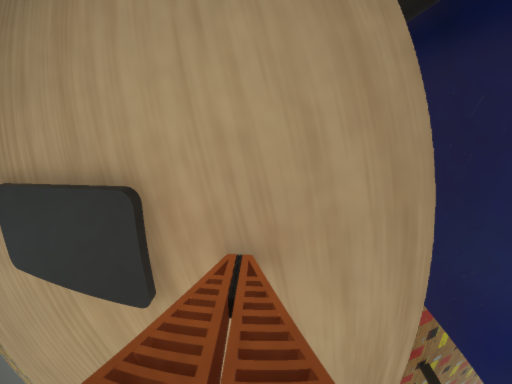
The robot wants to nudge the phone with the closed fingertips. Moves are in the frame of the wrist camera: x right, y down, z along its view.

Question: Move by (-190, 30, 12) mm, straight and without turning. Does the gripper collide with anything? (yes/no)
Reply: yes
